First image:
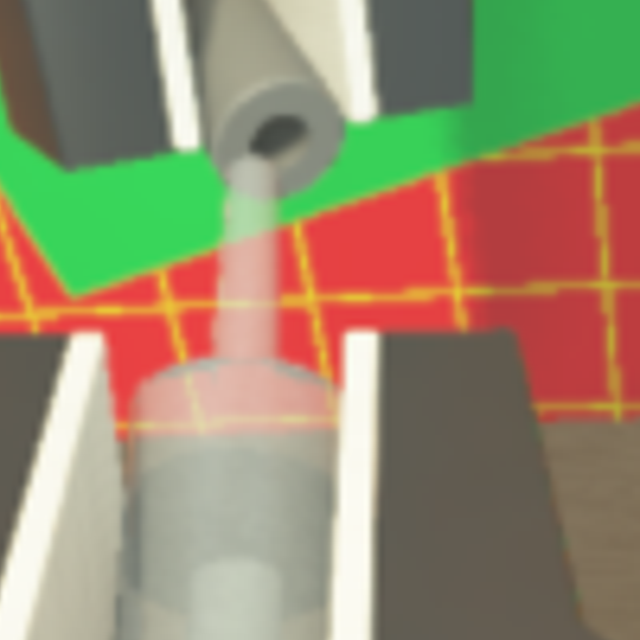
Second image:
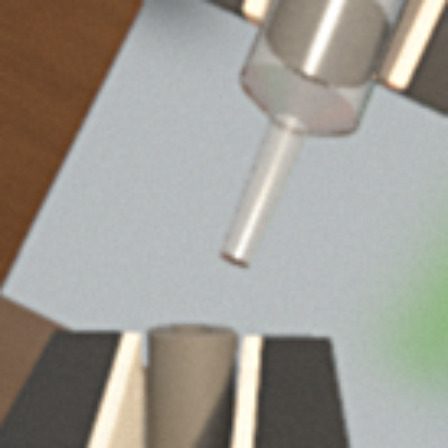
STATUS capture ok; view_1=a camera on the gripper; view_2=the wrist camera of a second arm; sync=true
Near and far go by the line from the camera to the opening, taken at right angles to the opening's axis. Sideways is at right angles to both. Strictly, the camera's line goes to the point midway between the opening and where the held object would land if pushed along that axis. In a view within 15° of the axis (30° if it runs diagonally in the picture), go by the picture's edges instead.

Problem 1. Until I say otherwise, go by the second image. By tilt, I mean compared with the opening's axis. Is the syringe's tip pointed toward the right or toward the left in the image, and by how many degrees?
Toward the left, 22°
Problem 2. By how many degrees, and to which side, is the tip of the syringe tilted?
22° to the left
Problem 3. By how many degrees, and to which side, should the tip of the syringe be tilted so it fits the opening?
22° to the right
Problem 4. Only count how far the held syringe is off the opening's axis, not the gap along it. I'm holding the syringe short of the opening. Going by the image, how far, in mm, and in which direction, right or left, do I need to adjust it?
4.9 mm, left
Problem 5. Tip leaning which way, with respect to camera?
Toward the camera.
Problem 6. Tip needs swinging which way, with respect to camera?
Away from the camera.
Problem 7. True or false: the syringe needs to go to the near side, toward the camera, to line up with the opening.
False
